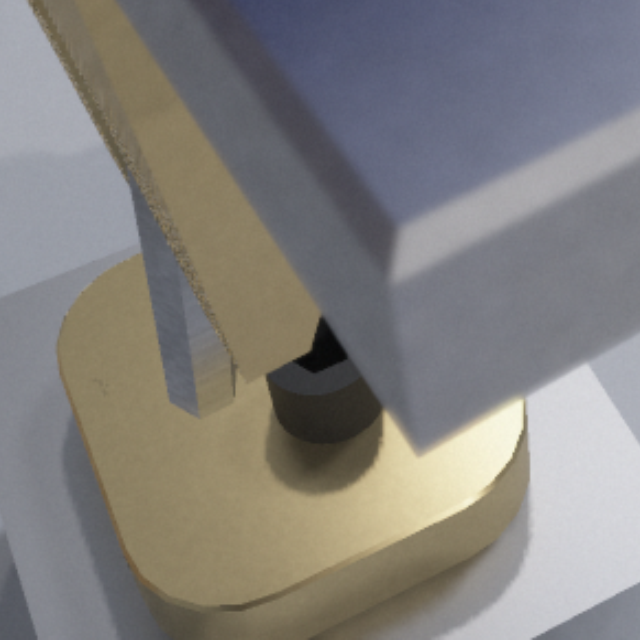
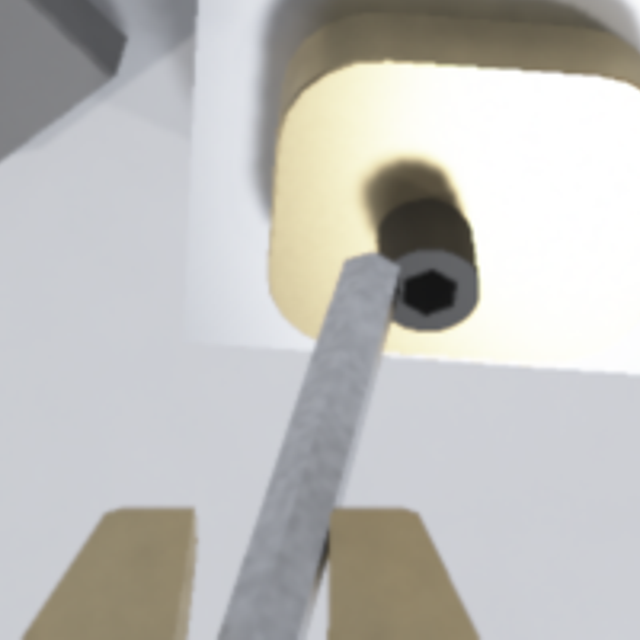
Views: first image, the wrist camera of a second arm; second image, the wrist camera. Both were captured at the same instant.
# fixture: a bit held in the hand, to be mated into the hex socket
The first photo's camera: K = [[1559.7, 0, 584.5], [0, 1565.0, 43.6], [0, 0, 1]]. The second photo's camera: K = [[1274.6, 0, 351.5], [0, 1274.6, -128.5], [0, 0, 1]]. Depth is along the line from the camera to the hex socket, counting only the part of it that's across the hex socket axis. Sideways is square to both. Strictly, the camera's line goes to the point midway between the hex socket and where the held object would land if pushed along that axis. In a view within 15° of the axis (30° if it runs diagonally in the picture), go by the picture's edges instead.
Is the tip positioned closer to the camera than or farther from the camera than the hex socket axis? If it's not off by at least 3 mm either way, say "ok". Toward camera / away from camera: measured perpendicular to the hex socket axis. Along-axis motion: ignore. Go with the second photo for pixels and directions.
closer
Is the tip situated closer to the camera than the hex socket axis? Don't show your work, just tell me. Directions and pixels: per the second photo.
yes
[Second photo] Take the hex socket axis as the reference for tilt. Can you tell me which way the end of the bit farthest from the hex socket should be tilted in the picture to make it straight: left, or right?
Right
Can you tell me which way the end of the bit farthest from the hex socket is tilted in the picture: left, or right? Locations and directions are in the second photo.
Left
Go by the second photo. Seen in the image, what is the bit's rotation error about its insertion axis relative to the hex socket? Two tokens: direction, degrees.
anticlockwise 5
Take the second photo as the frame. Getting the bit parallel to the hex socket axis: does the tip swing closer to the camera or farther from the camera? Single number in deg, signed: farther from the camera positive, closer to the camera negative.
1
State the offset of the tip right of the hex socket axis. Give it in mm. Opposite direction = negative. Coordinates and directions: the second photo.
-5
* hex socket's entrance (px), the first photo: (319, 344)
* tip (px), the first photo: (203, 386)
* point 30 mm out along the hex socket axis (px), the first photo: (268, 108)
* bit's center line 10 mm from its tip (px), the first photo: (196, 331)
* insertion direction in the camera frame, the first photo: [0.01, 0.72, 0.70]
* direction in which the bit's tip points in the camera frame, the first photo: [-0.14, 0.58, 0.80]
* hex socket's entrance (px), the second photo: (429, 292)
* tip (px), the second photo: (372, 273)
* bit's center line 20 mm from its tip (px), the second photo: (314, 465)
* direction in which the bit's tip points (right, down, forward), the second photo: [0.22, -0.42, 0.88]
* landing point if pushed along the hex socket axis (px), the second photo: (371, 197)
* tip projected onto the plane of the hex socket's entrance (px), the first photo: (226, 457)
